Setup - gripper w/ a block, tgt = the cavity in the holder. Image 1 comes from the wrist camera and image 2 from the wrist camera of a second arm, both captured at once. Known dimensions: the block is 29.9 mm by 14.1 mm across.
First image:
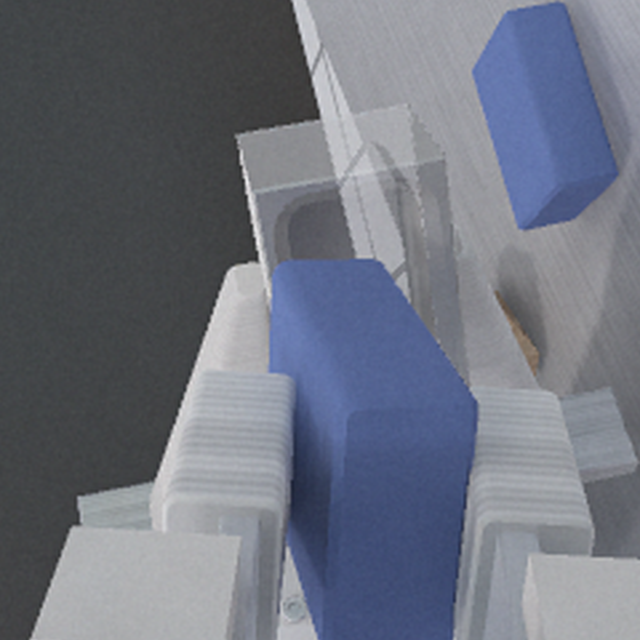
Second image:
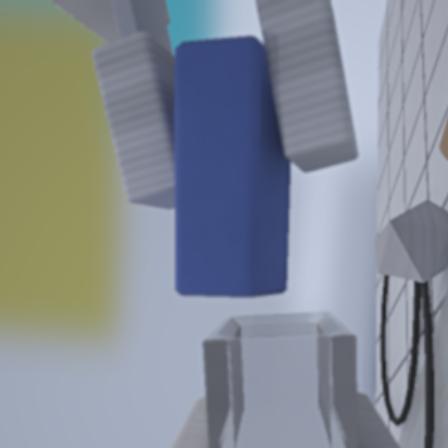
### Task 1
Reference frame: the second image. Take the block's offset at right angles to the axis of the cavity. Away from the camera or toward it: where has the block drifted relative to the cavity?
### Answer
Toward it

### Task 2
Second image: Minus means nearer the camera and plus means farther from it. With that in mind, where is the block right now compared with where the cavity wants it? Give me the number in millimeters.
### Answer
-2 mm

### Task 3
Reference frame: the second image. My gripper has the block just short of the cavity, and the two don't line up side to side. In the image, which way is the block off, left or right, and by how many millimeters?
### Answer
Left, 8 mm

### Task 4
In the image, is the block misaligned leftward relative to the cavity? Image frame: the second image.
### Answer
Yes

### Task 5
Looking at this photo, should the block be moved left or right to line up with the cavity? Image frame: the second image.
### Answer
It should be moved right.

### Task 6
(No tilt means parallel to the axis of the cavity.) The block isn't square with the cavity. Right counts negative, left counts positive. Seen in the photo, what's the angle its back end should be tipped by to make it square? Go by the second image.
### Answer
4°

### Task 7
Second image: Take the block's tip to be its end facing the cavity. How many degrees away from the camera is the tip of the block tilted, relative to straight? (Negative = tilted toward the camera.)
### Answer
-2°

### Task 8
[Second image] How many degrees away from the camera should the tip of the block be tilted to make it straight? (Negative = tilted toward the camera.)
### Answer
2°

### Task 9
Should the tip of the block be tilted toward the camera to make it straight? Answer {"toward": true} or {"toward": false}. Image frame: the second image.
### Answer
{"toward": false}
